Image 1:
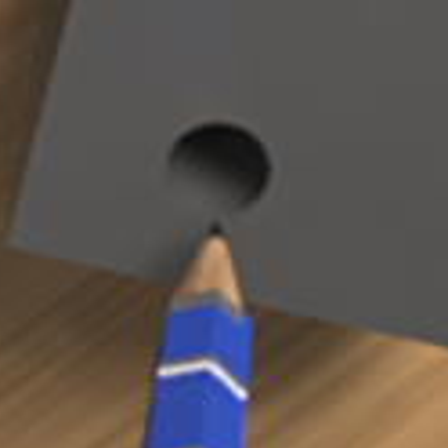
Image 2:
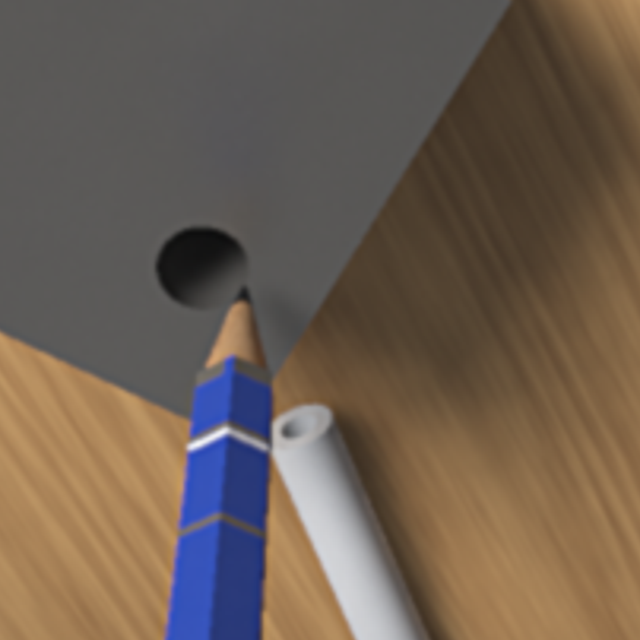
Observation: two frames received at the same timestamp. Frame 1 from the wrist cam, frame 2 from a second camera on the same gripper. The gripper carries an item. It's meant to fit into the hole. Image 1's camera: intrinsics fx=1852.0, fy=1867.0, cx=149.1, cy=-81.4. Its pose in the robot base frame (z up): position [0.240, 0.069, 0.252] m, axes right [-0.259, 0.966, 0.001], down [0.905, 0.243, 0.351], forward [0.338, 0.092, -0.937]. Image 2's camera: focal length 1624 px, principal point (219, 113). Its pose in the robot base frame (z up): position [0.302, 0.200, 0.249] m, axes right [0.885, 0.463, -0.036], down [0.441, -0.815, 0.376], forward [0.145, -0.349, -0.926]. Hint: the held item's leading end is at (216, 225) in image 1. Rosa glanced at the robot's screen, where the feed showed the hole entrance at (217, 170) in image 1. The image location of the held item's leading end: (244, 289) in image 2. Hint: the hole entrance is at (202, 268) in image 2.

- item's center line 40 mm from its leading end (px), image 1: (193, 425)
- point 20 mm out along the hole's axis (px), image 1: (224, 256)
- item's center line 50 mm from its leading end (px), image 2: (222, 548)
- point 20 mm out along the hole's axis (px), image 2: (195, 343)
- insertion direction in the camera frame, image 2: [0.04, -0.38, 0.93]
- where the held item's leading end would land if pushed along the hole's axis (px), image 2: (244, 278)
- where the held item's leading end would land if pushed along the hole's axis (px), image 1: (215, 213)
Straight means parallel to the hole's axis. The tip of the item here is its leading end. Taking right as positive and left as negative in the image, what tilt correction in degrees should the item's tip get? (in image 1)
-5.3°
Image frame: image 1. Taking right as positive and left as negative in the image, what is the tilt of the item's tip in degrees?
5.3°
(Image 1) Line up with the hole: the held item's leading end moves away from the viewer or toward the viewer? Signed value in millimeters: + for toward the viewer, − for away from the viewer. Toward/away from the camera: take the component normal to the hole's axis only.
5.9
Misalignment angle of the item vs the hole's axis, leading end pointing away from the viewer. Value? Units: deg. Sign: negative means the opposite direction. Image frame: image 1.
0.7
